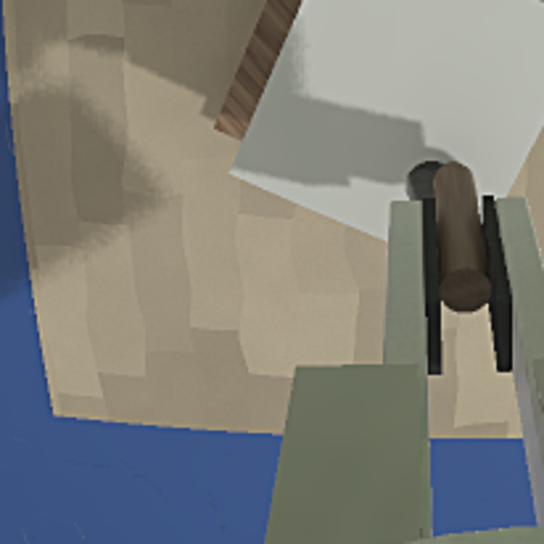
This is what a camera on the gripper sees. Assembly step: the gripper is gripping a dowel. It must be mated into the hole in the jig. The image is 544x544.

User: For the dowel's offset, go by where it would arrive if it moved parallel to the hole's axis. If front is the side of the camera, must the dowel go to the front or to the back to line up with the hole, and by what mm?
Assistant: To the back, 2.6 mm.

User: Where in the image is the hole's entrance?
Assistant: x=431, y=185

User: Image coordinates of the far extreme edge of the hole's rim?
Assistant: x=433, y=210

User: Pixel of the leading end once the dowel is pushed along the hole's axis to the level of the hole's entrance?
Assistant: x=453, y=172

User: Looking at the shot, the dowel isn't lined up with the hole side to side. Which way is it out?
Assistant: Right

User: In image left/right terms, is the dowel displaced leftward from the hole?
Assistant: No

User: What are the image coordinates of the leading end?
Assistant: x=453, y=172

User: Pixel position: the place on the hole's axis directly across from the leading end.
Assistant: x=431, y=186

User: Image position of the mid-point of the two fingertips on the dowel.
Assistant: x=458, y=228

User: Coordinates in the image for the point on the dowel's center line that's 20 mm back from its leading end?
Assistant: x=457, y=214

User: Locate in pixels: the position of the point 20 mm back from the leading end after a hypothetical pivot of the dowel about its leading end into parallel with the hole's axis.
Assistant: x=457, y=210

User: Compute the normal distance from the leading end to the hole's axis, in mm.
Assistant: 5.3

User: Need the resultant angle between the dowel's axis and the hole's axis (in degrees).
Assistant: 2
